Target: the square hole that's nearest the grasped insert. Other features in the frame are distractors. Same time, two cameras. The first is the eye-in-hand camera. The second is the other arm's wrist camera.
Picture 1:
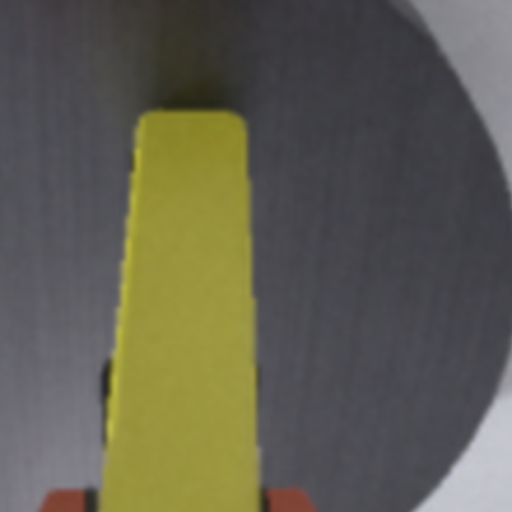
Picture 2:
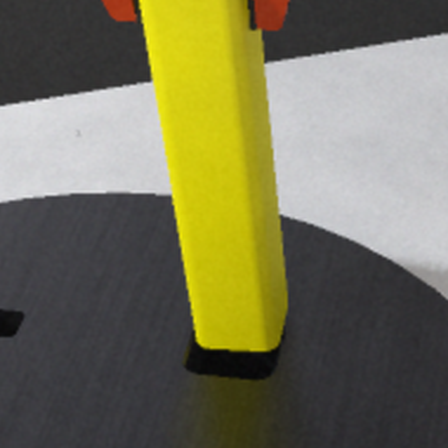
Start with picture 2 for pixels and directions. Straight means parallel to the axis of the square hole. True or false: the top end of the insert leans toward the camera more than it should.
True
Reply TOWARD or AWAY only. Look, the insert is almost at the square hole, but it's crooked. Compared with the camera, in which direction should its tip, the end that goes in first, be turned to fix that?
TOWARD
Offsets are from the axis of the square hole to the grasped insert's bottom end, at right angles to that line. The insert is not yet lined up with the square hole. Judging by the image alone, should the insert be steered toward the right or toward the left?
Toward the left
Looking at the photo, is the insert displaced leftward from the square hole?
No
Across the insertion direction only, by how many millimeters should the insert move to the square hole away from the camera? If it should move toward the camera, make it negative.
-6 mm
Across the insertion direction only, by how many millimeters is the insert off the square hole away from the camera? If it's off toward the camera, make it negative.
+6 mm
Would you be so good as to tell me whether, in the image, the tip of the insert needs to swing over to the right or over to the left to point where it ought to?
It needs to swing 4° over to the left.
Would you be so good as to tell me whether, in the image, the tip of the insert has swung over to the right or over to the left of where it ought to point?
It has swung 4° over to the right.
